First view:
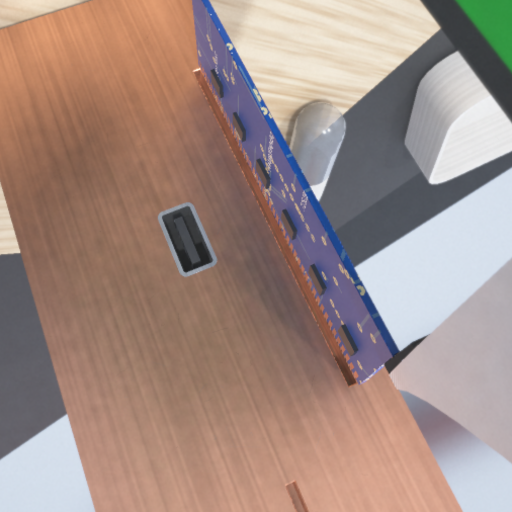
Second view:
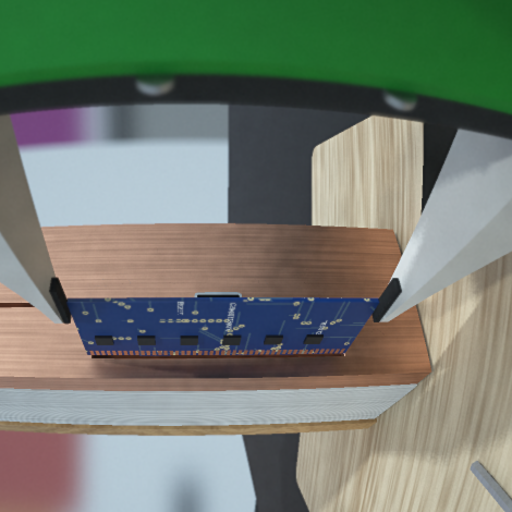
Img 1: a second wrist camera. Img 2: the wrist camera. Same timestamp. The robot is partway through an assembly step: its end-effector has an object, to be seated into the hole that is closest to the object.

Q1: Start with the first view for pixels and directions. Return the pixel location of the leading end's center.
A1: [271, 203]

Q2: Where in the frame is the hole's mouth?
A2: [265, 207]

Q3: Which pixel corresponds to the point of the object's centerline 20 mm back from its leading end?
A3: [275, 169]

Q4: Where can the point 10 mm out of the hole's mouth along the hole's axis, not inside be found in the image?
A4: [267, 191]

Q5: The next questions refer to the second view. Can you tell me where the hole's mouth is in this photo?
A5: [221, 355]

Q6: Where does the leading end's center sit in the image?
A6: [219, 353]

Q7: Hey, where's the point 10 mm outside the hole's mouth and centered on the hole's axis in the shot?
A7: [223, 343]

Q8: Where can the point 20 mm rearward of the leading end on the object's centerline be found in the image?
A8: [224, 325]

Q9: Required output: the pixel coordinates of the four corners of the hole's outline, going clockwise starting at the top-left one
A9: [97, 352], [338, 350], [339, 355], [97, 357]

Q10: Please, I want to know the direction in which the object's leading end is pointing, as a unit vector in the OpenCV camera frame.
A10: [0.01, 0.50, 0.87]

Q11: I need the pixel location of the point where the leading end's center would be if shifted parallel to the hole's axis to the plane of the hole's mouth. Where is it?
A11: [218, 357]

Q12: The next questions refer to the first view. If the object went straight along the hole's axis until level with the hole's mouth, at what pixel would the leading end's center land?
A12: [270, 209]

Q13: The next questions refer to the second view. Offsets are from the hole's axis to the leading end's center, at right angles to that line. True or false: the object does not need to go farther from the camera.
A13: False

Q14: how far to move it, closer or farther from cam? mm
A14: farther, 1.2 mm

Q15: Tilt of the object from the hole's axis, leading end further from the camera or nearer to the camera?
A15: Nearer

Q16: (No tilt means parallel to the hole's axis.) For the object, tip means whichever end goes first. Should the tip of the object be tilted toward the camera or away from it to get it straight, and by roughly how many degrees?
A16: Away from the camera, 2°
